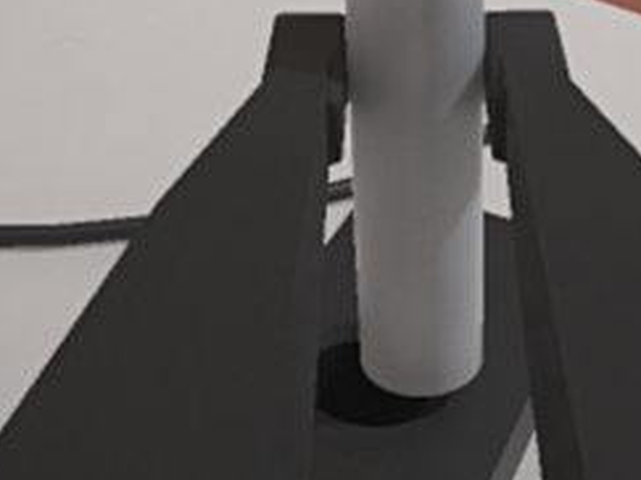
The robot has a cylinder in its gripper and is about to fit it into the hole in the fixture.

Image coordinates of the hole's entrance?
(369, 373)
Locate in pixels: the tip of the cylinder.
(421, 367)
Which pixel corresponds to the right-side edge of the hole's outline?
(431, 383)
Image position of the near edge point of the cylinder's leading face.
(417, 396)
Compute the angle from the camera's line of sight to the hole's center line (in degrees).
45°
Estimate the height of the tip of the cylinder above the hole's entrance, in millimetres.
2.0 mm
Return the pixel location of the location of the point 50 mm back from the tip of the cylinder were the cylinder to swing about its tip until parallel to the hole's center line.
(477, 71)
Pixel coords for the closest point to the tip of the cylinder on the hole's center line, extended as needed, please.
(370, 363)
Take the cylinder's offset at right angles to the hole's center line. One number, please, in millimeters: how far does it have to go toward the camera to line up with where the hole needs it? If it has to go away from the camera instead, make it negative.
+1.0 mm
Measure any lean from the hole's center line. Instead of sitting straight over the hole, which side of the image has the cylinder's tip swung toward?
Right
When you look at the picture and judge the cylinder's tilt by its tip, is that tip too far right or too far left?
The tip is too far right.
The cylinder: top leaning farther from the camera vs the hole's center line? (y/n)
Yes
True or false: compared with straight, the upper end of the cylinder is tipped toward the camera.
False
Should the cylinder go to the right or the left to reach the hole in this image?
The left
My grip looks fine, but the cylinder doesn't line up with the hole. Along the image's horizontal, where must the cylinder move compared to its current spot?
To the left of it.
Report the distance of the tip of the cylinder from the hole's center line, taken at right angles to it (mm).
7.0 mm
